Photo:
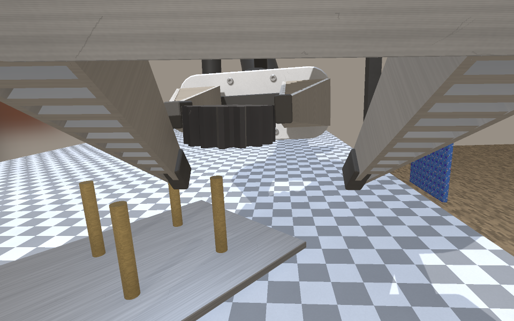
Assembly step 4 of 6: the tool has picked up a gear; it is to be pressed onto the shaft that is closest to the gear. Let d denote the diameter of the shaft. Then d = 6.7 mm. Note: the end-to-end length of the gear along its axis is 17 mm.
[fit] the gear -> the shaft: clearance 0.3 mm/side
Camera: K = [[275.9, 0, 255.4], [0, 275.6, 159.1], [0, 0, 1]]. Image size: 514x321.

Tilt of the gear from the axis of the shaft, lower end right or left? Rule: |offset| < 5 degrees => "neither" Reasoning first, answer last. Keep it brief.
Lower end at [230, 141]
10 mm back along its center line: [229, 120]
If it were straight, that would be at [228, 120]
The difference has a component of 0.7 px right
At about 2.05 px/mm, that's 0.7 / 2.05 = 0.3 mm
Its top leans asin(0.3 / 10) = 2° that way, so its lower end points left
Final answer: neither
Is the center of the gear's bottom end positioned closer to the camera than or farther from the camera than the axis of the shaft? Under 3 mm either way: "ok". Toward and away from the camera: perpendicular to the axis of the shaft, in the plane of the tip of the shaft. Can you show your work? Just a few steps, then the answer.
Lower end at [230, 141], shaft at [216, 177]
Gap along the axis ≈ 20.1 mm
Pushed straight on, it lands at [232, 180]
Its miss has a component of 4.1 px closer to the camera
Scale that way ≈ 0.52 px/mm
Offset = 4.1 / 0.52 = 7.9 mm
Final answer: Closer
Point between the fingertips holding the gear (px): [226, 112]
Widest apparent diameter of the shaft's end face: 13 px
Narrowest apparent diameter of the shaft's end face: 3 px
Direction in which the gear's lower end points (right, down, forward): [0.01, 0.98, 0.21]
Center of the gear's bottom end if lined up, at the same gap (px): [213, 140]
